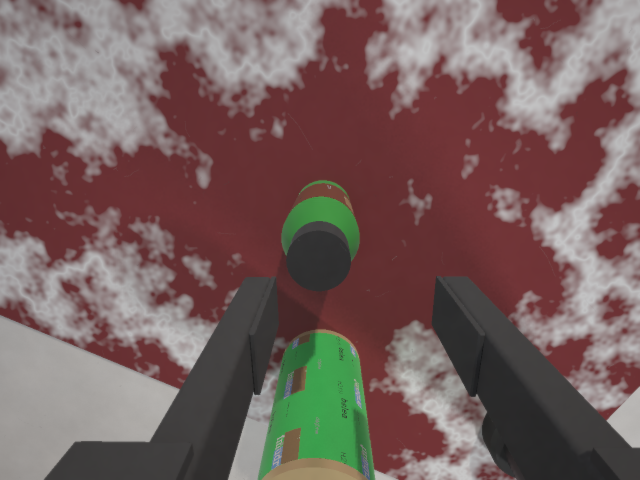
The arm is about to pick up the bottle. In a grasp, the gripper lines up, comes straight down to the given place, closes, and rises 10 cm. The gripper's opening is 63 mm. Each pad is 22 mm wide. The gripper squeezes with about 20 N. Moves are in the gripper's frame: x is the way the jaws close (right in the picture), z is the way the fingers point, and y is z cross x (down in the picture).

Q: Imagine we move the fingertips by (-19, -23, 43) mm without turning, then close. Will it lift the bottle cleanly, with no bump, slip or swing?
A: Yes.
